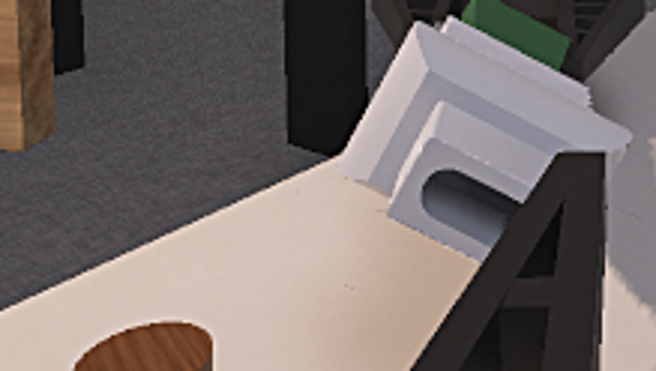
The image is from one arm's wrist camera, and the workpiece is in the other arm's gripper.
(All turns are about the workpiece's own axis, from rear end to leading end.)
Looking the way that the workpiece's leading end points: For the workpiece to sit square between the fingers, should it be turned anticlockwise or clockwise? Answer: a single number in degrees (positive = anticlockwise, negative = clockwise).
-26

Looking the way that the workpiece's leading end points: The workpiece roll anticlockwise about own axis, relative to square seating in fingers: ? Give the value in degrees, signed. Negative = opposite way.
26

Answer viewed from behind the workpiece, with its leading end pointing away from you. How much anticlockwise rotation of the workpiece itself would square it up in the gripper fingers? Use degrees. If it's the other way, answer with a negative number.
-26

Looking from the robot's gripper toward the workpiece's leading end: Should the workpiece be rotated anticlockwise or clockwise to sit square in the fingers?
clockwise
